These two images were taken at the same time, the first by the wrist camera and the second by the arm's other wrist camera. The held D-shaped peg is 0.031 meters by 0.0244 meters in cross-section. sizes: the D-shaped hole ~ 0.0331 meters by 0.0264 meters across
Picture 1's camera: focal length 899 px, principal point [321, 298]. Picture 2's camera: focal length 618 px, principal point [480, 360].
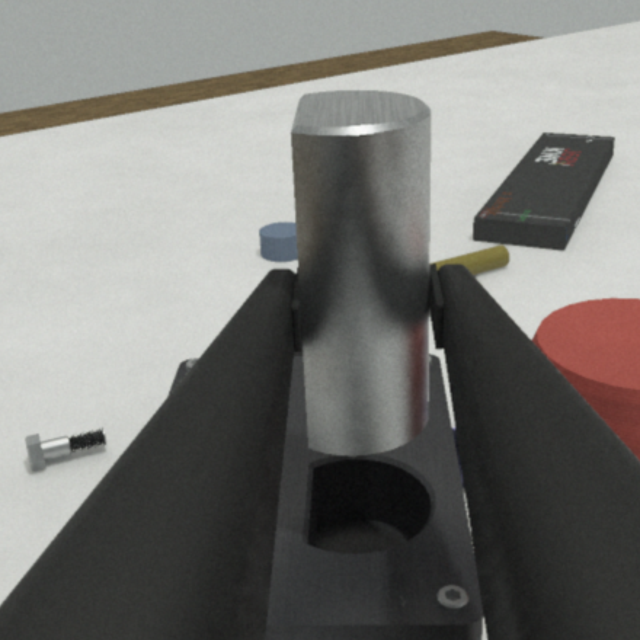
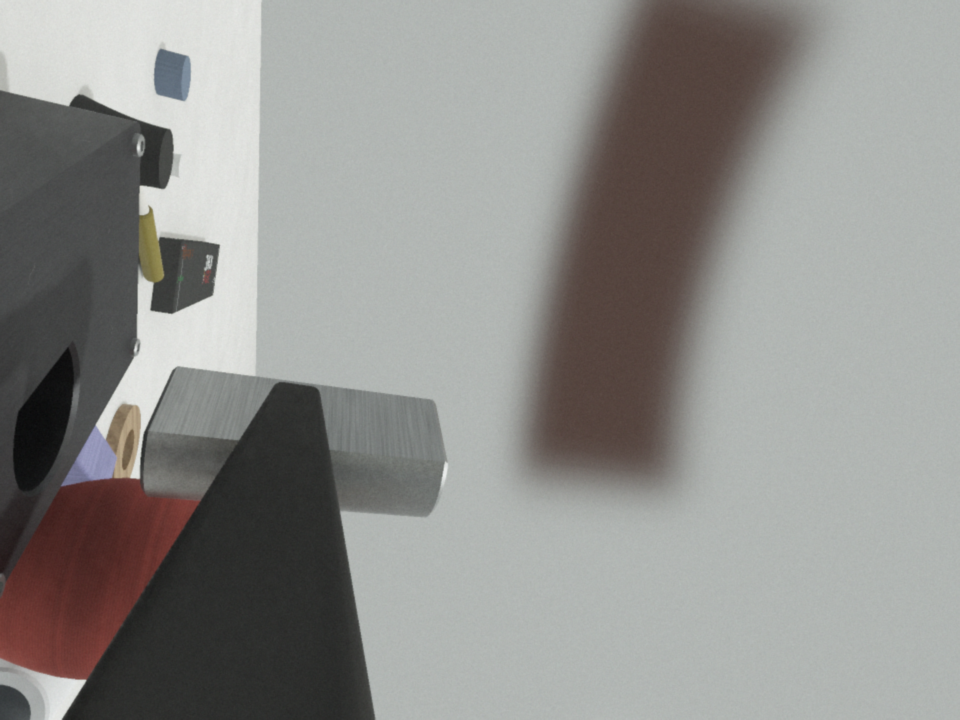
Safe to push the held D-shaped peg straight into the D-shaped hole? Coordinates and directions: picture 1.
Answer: Yes. It's lined up and straight, so slide it straight in.
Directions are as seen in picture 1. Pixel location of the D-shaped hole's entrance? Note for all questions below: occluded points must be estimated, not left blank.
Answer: [355, 499]
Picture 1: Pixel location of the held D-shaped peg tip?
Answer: [354, 416]
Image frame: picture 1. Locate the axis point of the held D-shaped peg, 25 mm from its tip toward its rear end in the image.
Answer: [350, 309]
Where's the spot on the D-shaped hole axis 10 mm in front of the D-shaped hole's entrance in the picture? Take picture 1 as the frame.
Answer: [354, 461]
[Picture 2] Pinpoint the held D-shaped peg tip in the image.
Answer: [157, 427]
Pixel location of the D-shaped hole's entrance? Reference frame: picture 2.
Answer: [50, 414]
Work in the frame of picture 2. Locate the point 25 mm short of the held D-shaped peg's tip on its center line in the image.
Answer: [272, 439]
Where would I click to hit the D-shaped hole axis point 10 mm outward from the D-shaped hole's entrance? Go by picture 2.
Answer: [102, 420]
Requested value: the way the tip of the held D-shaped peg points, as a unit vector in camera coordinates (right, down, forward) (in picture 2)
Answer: [-0.95, -0.15, -0.29]
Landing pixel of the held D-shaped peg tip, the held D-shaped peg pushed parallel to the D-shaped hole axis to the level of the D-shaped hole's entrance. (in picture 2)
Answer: [50, 415]
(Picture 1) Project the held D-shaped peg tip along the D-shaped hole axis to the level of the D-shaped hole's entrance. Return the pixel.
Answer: [356, 499]
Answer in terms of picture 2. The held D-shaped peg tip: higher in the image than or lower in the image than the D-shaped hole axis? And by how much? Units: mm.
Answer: 0 mm
